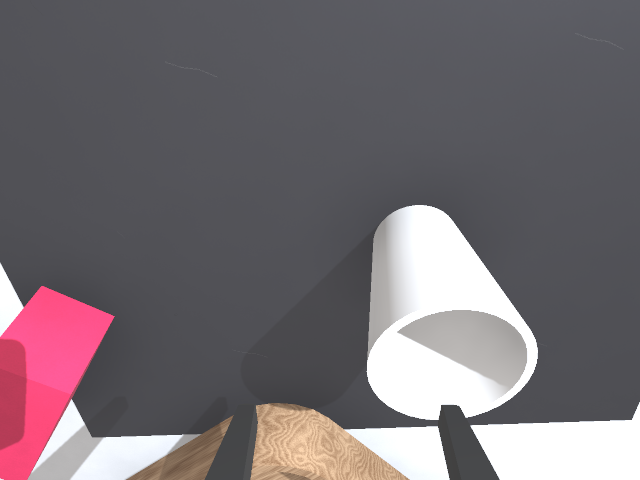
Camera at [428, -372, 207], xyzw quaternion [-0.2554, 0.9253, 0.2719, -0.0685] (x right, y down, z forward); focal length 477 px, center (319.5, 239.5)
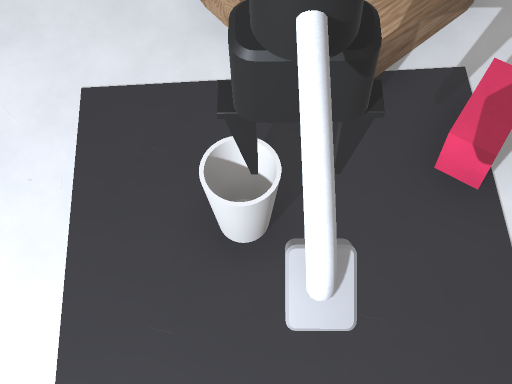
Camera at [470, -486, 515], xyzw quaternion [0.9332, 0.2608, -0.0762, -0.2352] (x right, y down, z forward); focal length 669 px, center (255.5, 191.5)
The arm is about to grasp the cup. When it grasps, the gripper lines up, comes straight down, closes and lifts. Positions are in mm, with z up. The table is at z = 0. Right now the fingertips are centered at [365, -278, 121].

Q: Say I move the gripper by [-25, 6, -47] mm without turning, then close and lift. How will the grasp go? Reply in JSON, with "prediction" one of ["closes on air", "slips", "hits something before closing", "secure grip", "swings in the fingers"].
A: {"prediction": "secure grip"}

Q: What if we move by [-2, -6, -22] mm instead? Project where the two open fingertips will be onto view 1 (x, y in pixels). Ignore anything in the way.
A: [279, 344] and [443, 345]

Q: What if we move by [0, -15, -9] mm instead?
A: [284, 356] and [466, 356]

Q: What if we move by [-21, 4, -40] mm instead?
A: [317, 346] and [457, 346]

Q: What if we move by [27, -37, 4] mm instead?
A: [220, 297] and [452, 298]

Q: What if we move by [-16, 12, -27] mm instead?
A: [293, 381] and [439, 382]
